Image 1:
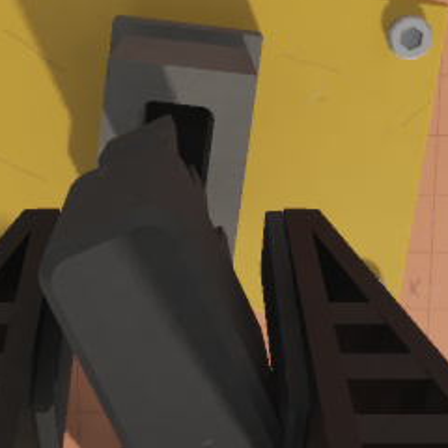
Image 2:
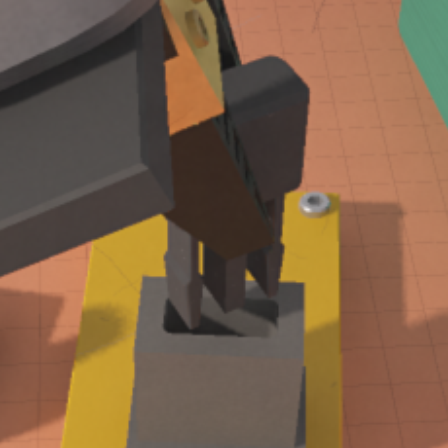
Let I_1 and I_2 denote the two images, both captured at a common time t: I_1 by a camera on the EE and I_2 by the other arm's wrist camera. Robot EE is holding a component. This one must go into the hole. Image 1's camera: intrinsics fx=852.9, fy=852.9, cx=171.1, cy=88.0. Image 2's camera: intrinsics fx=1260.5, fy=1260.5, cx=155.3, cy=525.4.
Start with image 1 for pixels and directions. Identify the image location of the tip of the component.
(167, 190)
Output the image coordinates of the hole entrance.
(169, 181)
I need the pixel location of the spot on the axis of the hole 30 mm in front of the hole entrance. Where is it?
(156, 281)
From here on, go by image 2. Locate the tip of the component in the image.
(223, 296)
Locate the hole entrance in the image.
(220, 316)
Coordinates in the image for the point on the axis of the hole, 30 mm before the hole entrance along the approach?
(225, 173)
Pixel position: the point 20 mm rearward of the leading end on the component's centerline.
(225, 204)
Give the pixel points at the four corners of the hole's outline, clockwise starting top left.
(166, 295), (278, 299), (277, 338), (162, 333)
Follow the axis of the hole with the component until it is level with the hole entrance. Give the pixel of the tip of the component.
(222, 316)
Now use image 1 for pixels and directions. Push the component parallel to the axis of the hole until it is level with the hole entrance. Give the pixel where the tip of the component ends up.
(169, 178)
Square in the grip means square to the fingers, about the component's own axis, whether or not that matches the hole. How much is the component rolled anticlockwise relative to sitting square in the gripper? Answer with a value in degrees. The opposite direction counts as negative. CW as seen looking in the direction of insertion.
24
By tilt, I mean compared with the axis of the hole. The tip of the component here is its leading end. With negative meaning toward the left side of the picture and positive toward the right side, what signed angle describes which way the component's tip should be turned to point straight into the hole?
+2°
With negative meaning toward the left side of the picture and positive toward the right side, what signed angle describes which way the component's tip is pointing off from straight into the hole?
-2°
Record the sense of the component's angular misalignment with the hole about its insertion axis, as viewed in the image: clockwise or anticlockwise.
anticlockwise
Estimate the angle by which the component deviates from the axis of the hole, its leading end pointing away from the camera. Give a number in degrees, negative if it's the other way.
0
